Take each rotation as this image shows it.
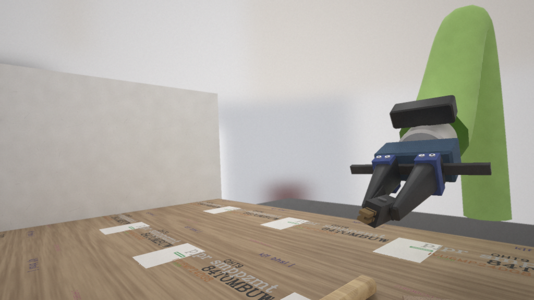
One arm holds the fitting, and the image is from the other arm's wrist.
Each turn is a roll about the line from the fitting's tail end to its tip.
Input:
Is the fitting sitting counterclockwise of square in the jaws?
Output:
No
